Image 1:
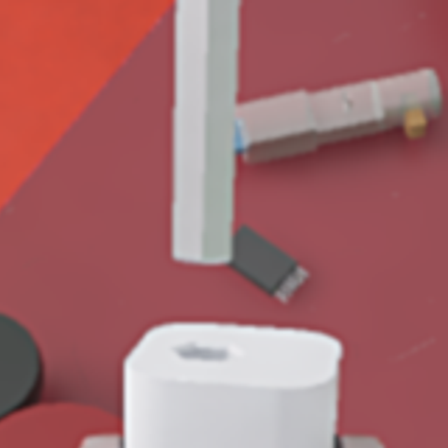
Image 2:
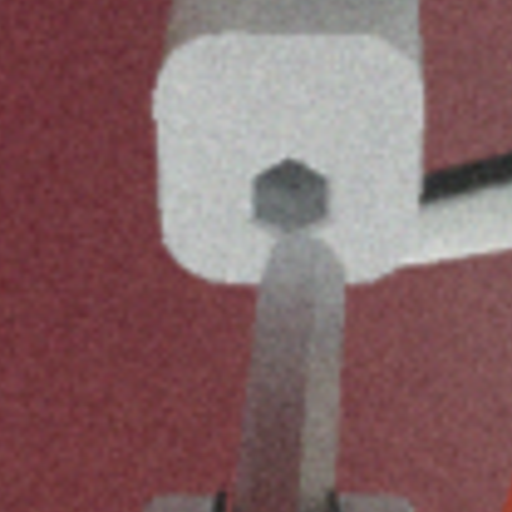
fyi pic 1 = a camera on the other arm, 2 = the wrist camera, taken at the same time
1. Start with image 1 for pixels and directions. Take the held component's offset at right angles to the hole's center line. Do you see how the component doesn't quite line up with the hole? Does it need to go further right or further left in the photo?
It needs to go further right.
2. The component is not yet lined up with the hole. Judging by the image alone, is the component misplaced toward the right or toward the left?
Toward the left
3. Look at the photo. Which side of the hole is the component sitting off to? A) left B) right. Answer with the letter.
A
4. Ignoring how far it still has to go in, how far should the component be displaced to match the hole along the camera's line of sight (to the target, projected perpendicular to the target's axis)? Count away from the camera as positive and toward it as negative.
+1.5 mm
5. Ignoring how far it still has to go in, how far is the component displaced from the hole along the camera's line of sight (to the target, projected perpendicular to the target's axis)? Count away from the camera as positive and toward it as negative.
-1.5 mm
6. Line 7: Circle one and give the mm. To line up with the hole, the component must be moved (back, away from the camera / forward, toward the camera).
Back, away from the camera, 1.5 mm
